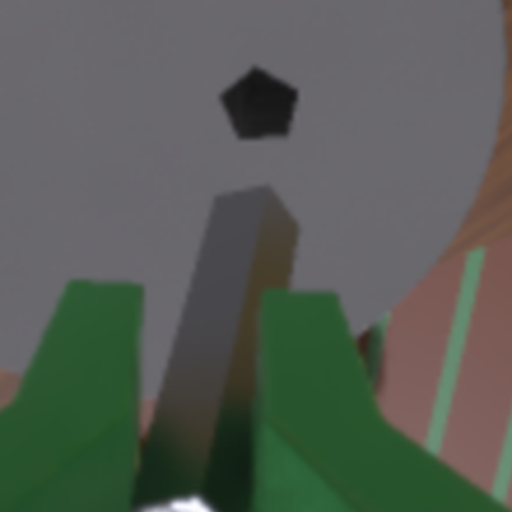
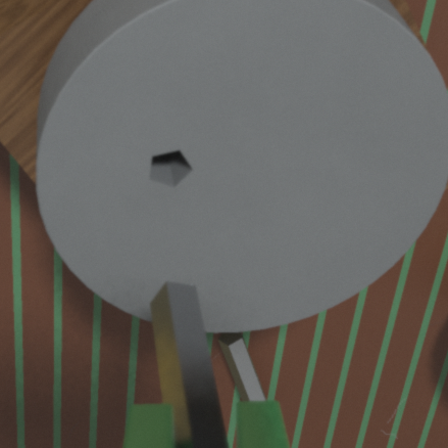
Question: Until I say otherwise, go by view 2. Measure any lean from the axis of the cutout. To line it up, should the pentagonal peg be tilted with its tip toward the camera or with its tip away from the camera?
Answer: Tilt it 5° with its tip toward the camera.

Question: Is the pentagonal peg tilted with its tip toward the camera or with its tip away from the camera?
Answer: It's tilted 5° with its tip away from the camera.

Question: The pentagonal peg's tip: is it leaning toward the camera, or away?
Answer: away

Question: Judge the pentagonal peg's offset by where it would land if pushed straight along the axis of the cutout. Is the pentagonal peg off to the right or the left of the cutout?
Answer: It's off to the left.

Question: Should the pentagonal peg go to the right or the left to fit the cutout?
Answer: It should go to the right.

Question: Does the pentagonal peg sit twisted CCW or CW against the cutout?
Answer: It sits twisted 27° CW.

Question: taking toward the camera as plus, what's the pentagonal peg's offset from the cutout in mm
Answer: -1.2 mm
